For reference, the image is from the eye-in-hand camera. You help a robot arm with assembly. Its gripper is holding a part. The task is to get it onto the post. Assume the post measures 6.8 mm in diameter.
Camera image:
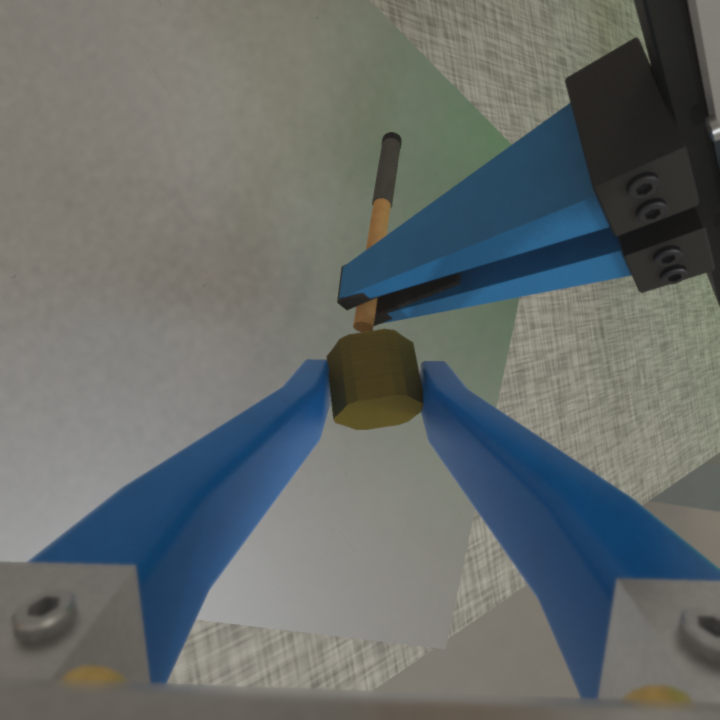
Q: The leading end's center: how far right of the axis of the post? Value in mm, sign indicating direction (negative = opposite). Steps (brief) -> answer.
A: Leading end at (370, 350), post at (363, 327)
Gap along the axis ≈ 8.5 mm
Pushed straight on, it lands at (373, 329)
Its miss has a component of 10.2 px right
Scale that way ≈ 2.97 px/mm
Offset = 10.2 / 2.97 = 3.4 mm
Answer: 3.4
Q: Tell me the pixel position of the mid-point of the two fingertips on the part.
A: (374, 384)
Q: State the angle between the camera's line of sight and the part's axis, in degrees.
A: 62
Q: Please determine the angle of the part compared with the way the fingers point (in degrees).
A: 50
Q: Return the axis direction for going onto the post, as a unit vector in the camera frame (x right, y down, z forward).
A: [0.13, -0.88, 0.46]
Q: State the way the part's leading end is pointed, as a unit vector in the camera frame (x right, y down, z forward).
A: [-0.12, -0.88, 0.45]
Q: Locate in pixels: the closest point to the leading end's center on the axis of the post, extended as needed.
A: (359, 349)
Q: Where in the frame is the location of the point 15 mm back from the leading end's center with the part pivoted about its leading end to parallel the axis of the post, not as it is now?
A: (364, 392)
